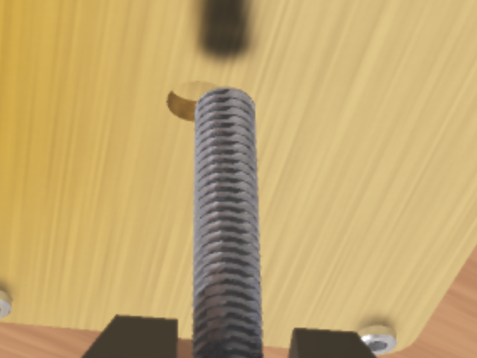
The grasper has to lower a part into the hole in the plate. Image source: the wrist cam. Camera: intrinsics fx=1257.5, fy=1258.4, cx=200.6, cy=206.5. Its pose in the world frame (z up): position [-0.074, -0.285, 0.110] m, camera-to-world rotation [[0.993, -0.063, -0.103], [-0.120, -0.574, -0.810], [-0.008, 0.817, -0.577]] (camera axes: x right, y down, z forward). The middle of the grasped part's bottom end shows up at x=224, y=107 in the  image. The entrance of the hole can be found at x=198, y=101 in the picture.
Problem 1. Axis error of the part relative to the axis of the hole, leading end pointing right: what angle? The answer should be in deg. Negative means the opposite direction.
0

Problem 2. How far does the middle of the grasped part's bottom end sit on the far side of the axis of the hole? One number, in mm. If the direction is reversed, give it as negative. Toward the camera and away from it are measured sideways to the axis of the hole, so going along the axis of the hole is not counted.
-3.9

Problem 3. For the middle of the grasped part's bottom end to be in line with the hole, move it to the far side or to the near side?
Far side

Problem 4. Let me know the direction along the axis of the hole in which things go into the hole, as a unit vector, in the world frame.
[0.00, 0.00, -1.00]

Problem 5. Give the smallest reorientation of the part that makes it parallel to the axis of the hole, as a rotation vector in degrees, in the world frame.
[8, -1, 0]

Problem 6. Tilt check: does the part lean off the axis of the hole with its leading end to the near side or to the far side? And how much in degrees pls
8° to the far side

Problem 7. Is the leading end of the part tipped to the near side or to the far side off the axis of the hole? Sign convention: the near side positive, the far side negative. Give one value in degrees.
-8

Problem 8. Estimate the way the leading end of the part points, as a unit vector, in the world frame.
[-0.02, -0.14, -0.99]

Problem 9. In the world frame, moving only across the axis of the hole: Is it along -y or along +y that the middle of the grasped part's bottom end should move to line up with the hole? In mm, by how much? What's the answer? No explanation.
3.5 mm -y

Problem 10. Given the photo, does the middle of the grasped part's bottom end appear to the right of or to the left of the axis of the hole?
Right

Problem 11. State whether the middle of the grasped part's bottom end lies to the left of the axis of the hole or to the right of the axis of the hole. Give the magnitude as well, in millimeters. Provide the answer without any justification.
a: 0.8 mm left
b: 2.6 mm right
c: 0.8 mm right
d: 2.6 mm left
b

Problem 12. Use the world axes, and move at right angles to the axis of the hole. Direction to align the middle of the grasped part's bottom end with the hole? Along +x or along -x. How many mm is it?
3.1 mm -x
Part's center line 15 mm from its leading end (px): x=226, y=221
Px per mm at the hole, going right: 9.8
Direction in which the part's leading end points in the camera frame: [0.01, -0.73, 0.68]
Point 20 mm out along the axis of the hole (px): x=196, y=268

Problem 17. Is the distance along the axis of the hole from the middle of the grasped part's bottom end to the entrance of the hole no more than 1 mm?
No
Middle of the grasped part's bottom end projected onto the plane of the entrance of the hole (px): x=224, y=76
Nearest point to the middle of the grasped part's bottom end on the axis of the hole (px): x=198, y=132
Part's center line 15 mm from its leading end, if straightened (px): x=225, y=235
